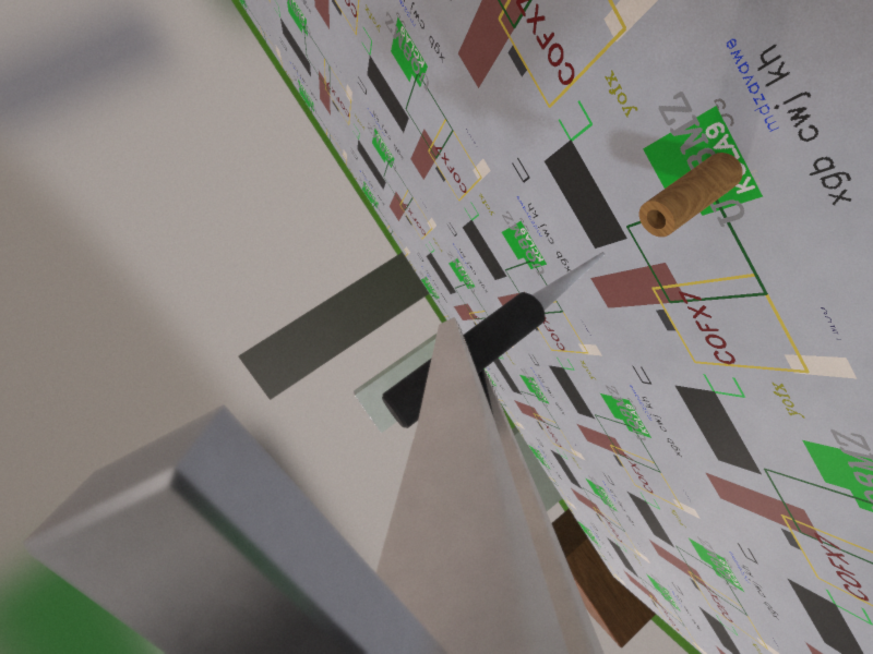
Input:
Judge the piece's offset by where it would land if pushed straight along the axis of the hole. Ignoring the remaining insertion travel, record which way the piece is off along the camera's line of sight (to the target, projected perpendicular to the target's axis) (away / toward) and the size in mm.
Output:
Toward, 2.3 mm
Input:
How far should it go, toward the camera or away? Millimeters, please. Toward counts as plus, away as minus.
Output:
-2.3 mm
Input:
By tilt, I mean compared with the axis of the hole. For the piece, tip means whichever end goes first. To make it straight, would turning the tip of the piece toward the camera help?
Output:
Yes
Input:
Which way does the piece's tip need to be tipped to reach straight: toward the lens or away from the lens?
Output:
Toward the lens, by 5°.
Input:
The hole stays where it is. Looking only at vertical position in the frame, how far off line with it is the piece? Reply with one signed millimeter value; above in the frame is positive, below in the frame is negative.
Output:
+1.2 mm
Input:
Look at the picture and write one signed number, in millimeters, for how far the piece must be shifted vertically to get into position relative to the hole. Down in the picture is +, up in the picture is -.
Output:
+1.2 mm
